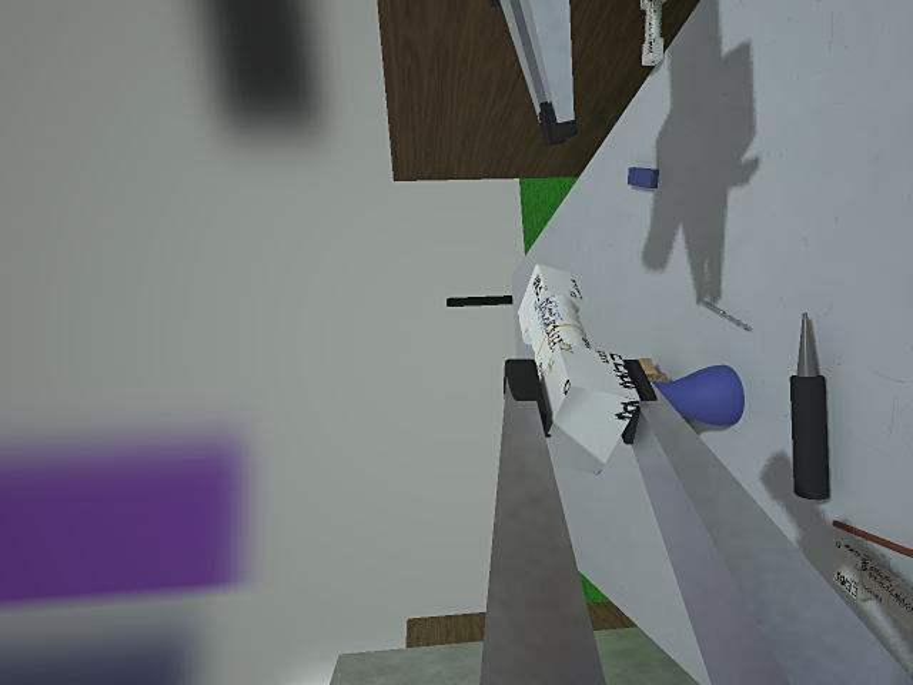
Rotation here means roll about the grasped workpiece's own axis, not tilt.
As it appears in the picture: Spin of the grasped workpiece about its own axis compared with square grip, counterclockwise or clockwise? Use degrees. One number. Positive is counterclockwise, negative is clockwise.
-14

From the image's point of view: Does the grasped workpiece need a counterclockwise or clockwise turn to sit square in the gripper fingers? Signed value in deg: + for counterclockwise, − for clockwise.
14

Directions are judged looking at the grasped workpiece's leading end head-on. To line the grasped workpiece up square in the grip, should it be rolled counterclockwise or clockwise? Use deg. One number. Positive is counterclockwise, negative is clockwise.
-14
